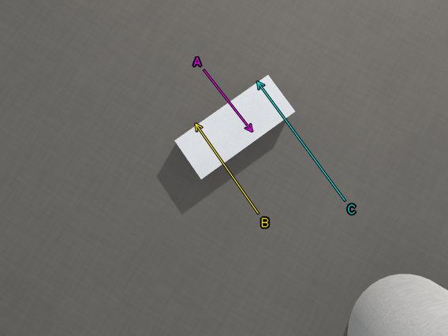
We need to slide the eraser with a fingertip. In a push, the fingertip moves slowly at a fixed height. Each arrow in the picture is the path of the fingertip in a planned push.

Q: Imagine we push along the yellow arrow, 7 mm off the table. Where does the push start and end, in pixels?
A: From [258, 213] to [195, 124]

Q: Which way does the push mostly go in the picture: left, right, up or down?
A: up

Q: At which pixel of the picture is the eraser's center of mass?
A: [234, 126]

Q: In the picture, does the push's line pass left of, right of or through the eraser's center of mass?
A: Left of it

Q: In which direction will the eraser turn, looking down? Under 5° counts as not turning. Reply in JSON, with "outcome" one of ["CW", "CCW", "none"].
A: {"outcome": "CW"}
